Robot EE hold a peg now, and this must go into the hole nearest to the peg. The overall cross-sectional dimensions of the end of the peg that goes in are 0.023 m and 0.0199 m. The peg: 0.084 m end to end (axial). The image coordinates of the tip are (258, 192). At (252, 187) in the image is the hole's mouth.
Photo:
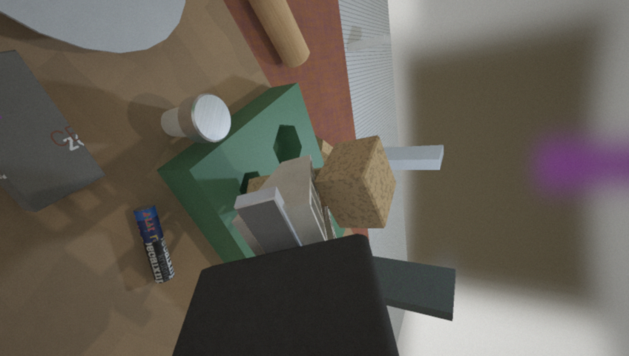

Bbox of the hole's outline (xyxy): [240, 171, 263, 204]
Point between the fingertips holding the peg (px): (304, 178)
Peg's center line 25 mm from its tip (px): (288, 189)
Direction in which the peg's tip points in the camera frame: [-0.83, 0.10, 0.55]
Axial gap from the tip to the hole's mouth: 9.7 mm
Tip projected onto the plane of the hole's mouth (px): (247, 191)
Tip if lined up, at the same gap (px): (263, 188)
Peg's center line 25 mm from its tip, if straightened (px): (290, 194)

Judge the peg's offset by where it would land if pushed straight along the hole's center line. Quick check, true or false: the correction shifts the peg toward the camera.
False

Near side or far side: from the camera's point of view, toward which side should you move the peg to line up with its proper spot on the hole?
Far side

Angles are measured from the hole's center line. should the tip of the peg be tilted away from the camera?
no

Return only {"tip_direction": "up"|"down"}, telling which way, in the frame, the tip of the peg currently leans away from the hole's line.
{"tip_direction": "down"}

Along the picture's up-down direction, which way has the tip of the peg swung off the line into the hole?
Downward

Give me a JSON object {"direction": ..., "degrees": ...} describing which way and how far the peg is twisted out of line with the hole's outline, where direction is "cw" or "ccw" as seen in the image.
{"direction": "ccw", "degrees": 4}
